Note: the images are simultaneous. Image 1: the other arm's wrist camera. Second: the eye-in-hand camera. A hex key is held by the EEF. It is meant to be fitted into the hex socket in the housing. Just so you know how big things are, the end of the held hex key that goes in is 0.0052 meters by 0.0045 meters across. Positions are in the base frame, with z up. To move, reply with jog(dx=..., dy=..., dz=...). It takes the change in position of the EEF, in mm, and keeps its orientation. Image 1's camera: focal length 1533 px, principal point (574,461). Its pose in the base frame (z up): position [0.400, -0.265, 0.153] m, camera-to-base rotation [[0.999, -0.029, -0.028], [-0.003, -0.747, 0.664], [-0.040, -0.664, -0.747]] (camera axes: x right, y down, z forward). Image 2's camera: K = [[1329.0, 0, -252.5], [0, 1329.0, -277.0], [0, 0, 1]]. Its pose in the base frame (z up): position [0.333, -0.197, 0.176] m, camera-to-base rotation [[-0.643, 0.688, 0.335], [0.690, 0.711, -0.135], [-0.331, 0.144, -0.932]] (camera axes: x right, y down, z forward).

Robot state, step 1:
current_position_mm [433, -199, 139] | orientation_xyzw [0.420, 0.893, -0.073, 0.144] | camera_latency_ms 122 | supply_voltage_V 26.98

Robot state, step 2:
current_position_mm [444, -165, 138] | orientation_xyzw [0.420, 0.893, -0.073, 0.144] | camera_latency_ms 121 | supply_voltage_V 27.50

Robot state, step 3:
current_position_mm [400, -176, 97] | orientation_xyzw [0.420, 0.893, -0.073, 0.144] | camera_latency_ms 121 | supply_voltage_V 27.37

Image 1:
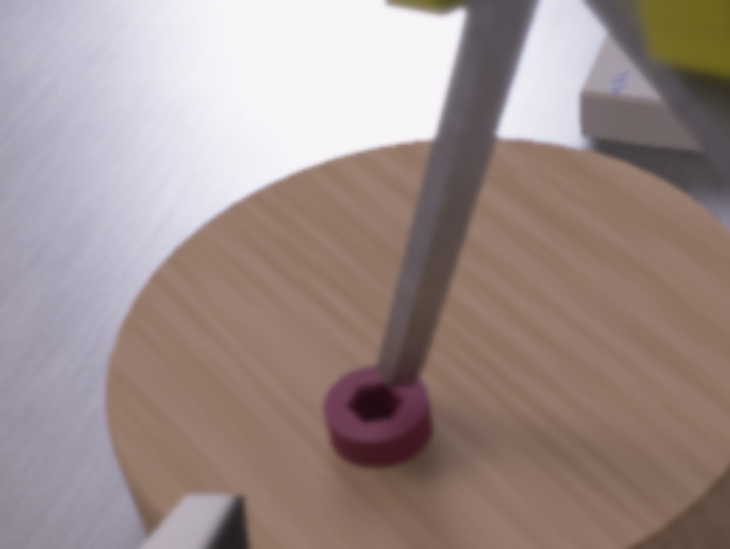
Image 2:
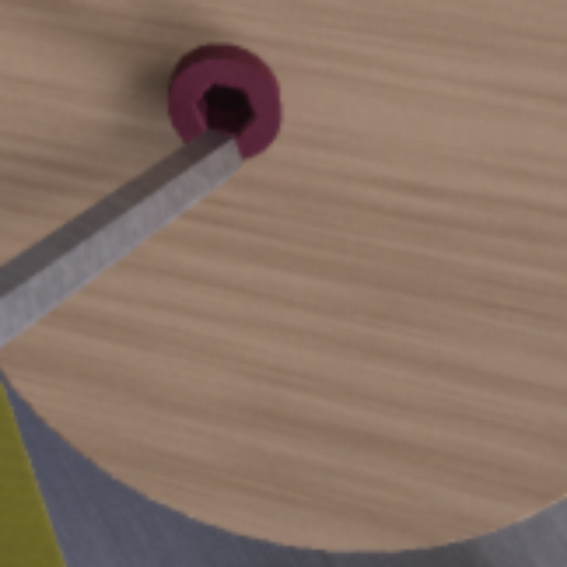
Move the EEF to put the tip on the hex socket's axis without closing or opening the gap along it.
jog(dx=-3, dy=-2, dz=0)
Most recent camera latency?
121 ms
